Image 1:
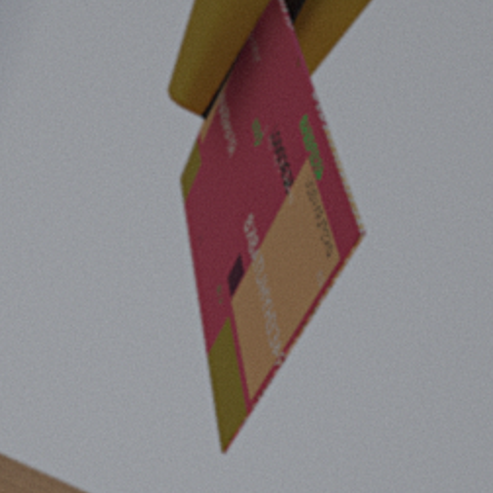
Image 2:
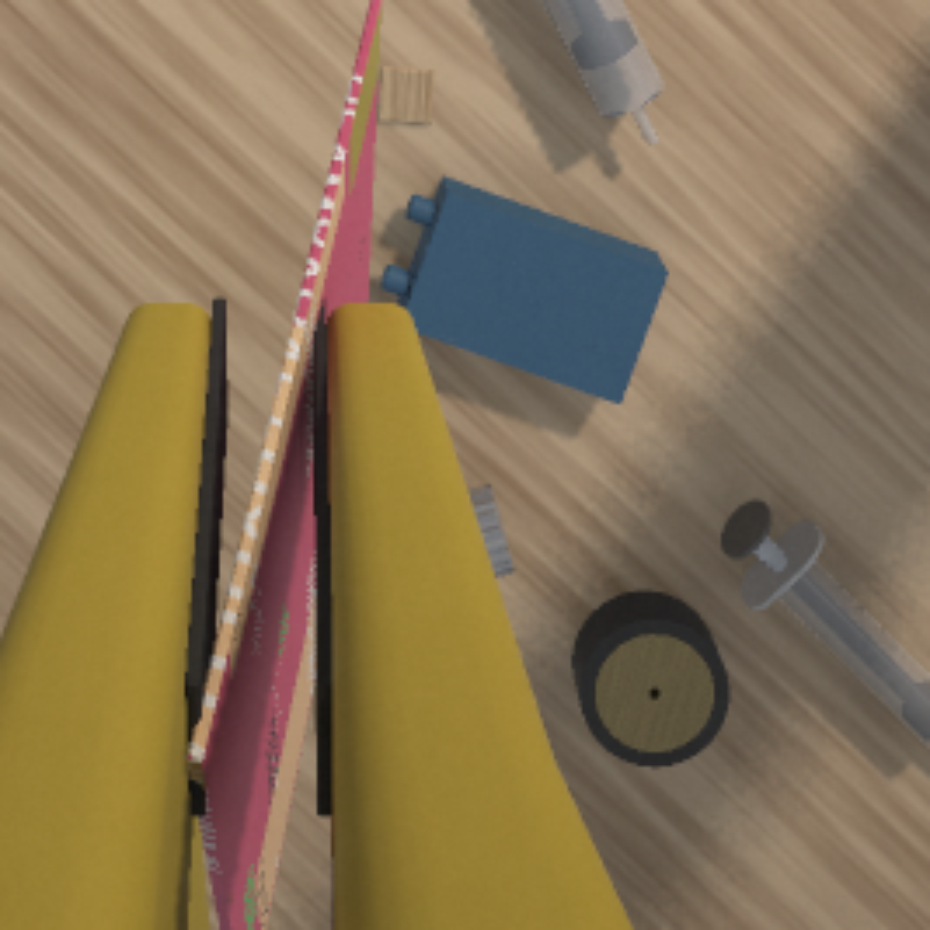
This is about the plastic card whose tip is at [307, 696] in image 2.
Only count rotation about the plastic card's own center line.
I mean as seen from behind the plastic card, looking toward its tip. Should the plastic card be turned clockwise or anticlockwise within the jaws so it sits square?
Anticlockwise

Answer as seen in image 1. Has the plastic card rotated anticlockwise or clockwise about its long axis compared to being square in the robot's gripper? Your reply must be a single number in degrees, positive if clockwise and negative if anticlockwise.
-13

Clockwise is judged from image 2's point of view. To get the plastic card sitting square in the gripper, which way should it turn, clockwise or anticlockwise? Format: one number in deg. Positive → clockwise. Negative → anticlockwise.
-13

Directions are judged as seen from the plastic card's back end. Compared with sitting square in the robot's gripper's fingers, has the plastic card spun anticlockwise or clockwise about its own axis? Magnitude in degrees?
13° clockwise
